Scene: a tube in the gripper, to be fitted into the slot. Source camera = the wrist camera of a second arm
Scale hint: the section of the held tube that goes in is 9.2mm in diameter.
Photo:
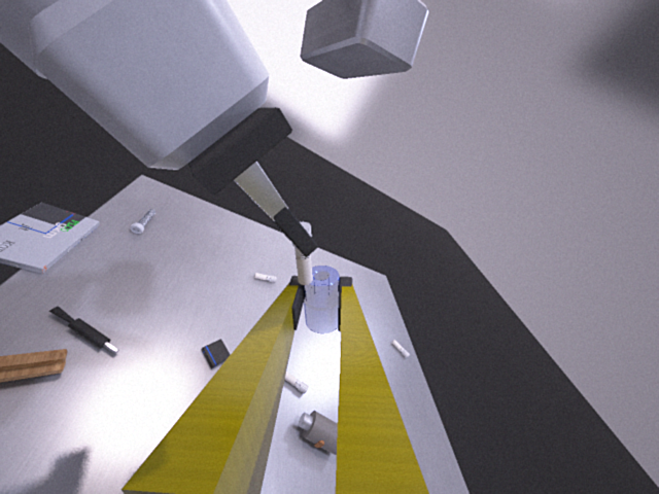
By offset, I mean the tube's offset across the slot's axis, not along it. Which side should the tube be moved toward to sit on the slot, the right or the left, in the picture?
right
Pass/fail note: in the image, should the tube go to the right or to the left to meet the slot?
To the right
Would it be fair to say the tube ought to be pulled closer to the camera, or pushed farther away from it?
pushed
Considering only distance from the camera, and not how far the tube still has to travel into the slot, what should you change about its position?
Move it farther from the camera
